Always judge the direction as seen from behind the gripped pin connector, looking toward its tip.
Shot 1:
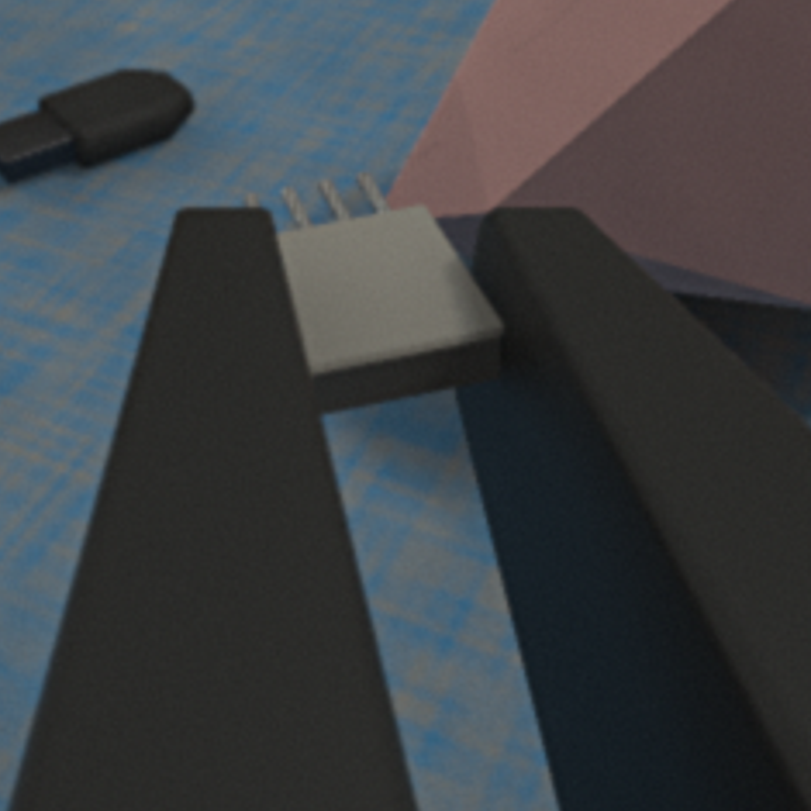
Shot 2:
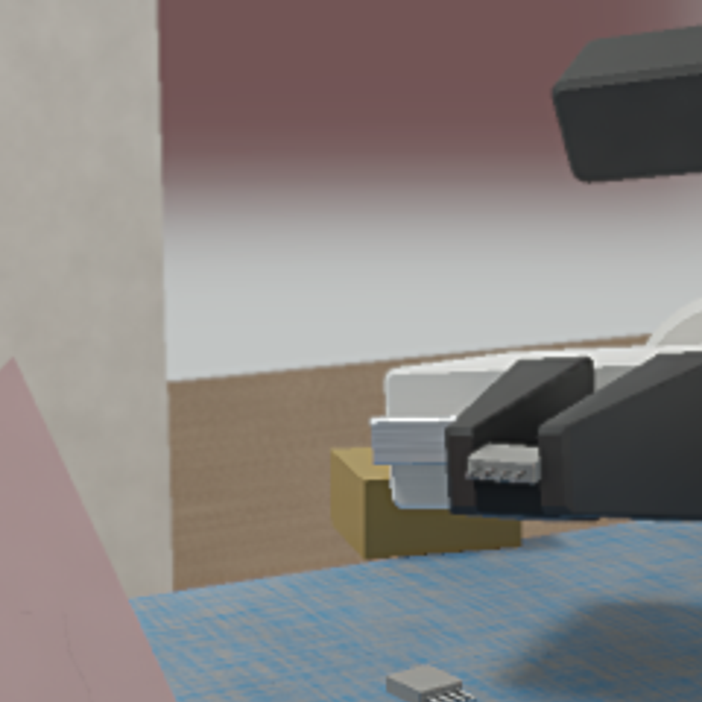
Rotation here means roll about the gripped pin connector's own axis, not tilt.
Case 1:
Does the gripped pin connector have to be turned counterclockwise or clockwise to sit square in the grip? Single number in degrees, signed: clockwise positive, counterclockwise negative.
+7
